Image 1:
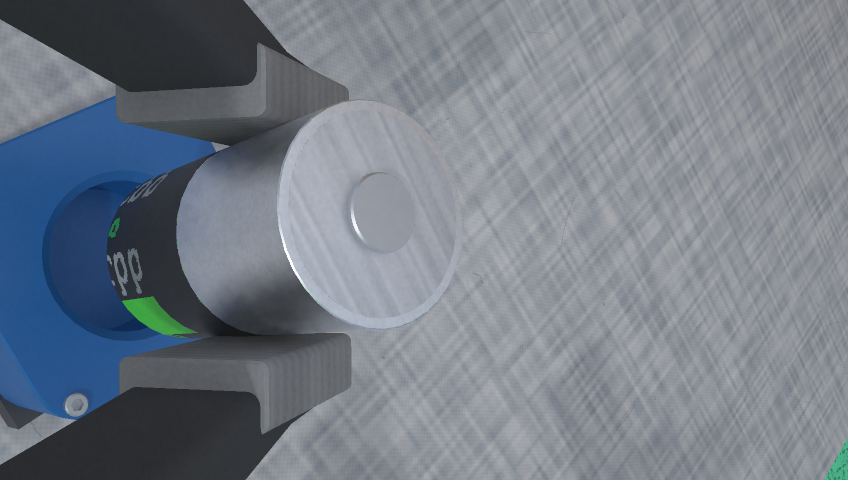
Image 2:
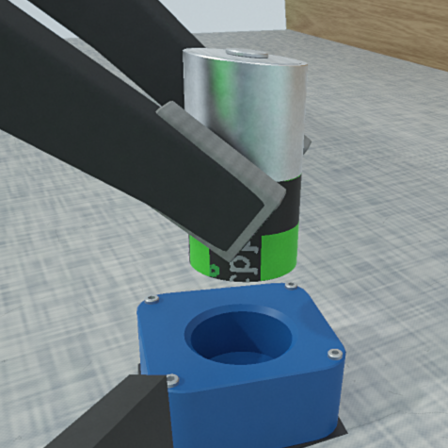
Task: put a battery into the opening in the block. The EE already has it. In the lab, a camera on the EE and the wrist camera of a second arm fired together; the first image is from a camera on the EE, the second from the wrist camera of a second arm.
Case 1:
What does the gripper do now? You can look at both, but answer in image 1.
Swing the battery's back end 3 degrees down in the image, pivoting on its tip. Move the battery 1.3 mm up in the image. Then push it straight in.
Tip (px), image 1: (189,254)
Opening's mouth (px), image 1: (131,255)
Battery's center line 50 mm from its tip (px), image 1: (335,222)
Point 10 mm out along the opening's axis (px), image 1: (150,252)
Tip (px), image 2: (244,260)
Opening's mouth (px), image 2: (242,331)
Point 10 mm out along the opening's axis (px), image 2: (243,306)
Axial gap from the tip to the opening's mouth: 27.7 mm
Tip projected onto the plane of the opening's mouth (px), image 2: (242,334)
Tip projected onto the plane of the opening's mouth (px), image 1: (132,261)
